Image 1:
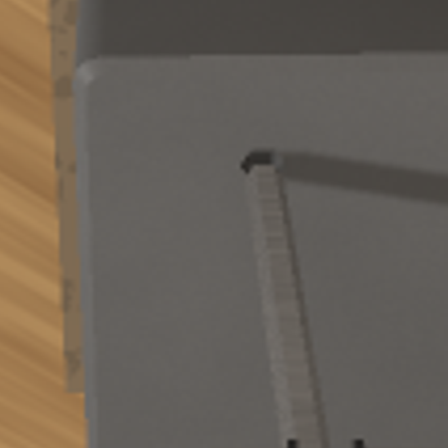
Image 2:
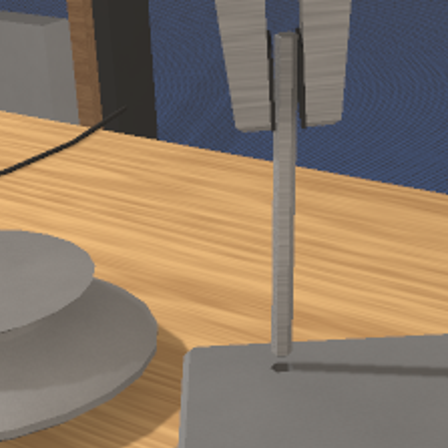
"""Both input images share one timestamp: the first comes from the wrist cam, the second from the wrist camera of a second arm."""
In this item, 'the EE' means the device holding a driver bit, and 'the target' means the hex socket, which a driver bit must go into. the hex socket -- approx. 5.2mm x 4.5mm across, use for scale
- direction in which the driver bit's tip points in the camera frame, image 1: [-0.06, -0.48, 0.87]
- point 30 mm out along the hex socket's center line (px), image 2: (279, 227)
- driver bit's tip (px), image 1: (263, 177)
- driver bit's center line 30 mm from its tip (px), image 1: (293, 368)
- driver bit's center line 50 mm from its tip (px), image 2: (285, 107)
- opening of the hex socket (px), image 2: (282, 367)
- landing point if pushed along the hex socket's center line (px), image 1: (262, 161)
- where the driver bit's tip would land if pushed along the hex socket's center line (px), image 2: (282, 365)
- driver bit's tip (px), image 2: (281, 352)
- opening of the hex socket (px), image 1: (263, 165)

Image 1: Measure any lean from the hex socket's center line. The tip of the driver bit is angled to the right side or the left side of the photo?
It is angled to the left side.

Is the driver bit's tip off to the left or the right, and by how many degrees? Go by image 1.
The left, 1.9°

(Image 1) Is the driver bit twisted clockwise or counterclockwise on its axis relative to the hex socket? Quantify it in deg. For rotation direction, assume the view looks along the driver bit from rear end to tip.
Can't tell exactly from this view: somewhere between 22.0 deg clockwise and 9.0 deg counterclockwise. I'd look again from closer, or from another side.
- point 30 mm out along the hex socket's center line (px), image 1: (282, 349)
